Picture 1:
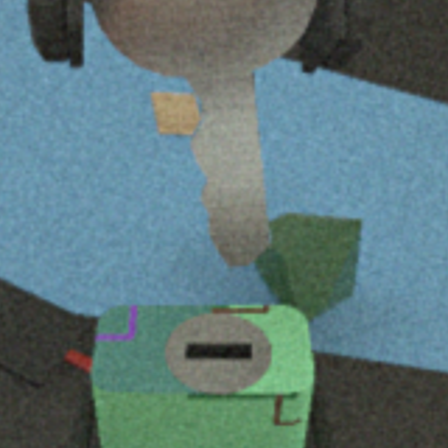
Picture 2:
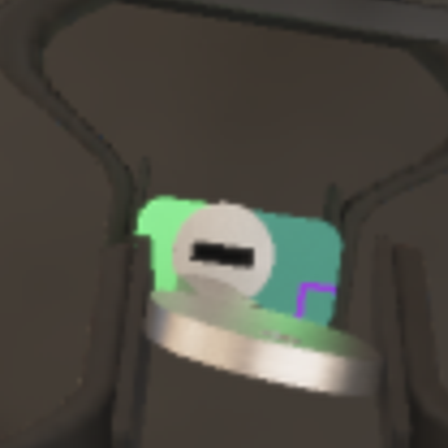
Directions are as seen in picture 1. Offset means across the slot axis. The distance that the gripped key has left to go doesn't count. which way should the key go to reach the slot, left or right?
left
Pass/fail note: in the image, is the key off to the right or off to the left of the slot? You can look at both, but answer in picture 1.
Off to the right
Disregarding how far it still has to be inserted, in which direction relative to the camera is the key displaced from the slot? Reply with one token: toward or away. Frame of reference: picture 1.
away
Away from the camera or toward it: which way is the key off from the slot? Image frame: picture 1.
away
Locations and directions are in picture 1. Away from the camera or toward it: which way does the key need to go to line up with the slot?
toward
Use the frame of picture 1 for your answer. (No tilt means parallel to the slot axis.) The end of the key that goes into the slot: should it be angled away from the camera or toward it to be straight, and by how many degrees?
Away from the camera, 6°
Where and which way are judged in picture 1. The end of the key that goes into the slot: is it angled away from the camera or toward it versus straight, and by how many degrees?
Toward the camera, 6°
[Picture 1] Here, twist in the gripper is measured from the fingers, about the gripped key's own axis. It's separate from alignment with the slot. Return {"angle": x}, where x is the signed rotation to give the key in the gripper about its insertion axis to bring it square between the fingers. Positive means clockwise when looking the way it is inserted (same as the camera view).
{"angle": -14}
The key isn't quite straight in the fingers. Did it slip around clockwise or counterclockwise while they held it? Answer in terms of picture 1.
It slipped around clockwise, 14 degrees.
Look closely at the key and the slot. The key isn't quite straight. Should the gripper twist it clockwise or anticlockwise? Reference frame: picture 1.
anticlockwise
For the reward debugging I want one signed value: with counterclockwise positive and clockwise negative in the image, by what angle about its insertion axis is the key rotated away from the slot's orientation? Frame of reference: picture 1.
-5°
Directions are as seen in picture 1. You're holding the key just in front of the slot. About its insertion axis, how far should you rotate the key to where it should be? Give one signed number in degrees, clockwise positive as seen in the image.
-5°
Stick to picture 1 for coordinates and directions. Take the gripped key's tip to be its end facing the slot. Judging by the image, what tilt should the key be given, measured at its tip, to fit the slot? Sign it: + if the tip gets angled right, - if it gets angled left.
-8°
